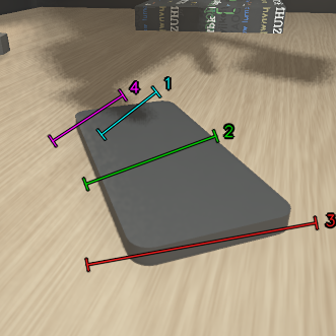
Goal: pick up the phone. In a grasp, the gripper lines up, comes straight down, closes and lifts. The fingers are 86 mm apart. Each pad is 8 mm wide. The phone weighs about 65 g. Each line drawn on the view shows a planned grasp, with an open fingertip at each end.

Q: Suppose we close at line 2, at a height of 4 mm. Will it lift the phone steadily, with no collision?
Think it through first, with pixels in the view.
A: Open fingertips: (85, 184) and (215, 135)
Way in: clear.
The fingers overlap it by 4 mm from their tips.
Width at the pads: 73 mm
Once gripped, the pads press on it about 20° from head-on.
Weight: about 65 g
Center of mass: (157, 156), 1 mm horizontally from the middle of where it's gripped
The pads can hold that.
Answer: Yes.
